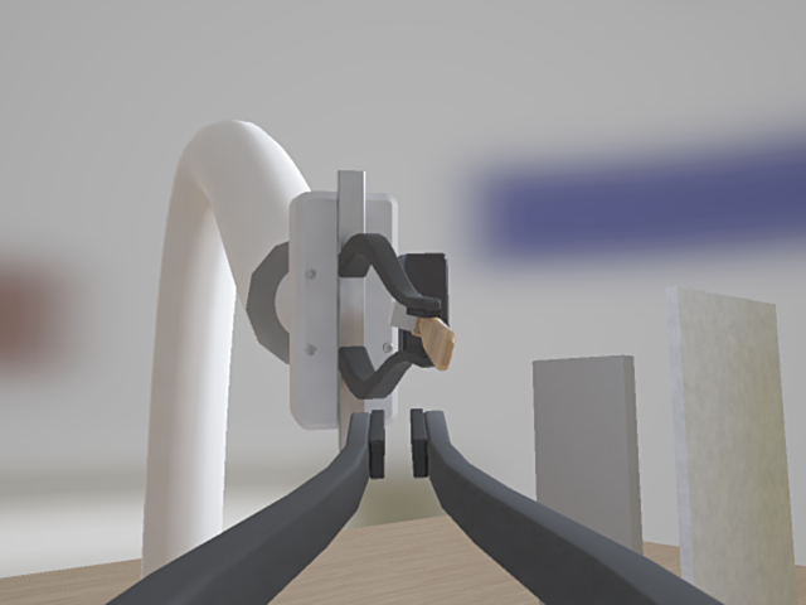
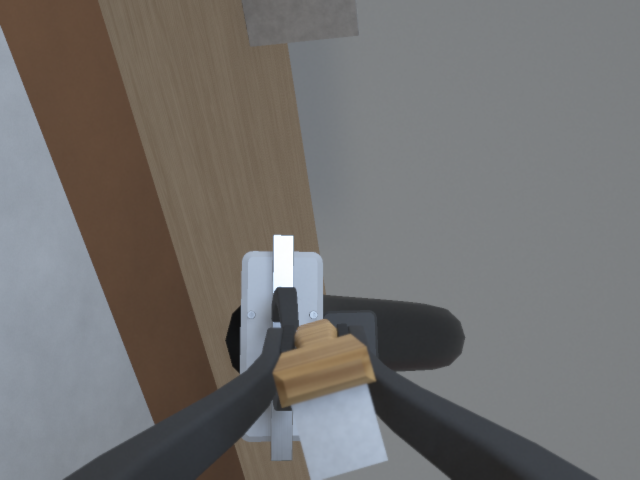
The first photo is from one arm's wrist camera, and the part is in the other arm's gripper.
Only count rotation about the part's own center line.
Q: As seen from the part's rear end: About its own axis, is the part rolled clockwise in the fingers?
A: no
